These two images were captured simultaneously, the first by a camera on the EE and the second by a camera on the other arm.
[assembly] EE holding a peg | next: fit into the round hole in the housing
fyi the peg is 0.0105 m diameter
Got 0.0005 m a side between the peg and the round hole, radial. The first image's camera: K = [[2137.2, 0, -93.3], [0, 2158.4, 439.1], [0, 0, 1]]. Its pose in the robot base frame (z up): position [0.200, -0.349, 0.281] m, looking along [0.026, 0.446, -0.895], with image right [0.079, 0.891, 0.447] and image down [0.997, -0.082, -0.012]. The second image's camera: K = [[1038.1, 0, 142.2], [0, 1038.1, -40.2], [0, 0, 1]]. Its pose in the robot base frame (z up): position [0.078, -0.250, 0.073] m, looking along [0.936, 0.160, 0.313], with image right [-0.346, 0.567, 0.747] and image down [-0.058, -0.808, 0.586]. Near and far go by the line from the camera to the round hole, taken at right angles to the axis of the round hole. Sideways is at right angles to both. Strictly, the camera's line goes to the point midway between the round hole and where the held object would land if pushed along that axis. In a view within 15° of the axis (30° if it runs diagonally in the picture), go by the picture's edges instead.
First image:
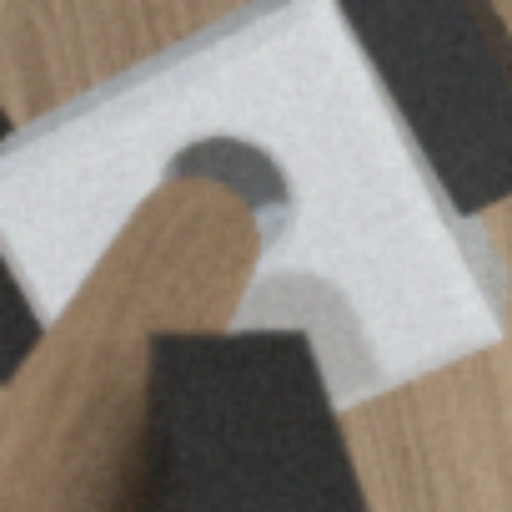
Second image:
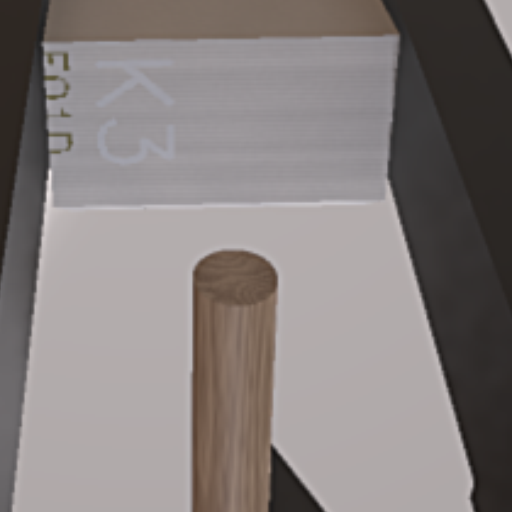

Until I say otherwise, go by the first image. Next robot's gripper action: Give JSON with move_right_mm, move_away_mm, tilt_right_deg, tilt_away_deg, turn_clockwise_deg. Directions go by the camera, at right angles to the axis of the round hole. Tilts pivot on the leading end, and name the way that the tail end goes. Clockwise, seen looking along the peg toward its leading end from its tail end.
{"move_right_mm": 0.3, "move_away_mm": 1.5, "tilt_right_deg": 0, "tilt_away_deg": 0, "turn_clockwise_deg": 0}
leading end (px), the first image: (192, 244)
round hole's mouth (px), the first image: (219, 206)
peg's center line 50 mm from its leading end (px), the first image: (51, 485)
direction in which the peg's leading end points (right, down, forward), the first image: [0.28, -0.35, 0.90]
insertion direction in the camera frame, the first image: [0.28, -0.35, 0.90]
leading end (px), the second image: (235, 276)
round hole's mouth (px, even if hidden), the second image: (227, 154)
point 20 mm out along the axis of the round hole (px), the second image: (225, 291)
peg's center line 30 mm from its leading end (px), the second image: (230, 458)
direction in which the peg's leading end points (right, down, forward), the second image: [-0.02, -0.92, -0.38]
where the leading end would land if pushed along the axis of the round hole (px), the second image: (237, 158)
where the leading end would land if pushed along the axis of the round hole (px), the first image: (224, 190)
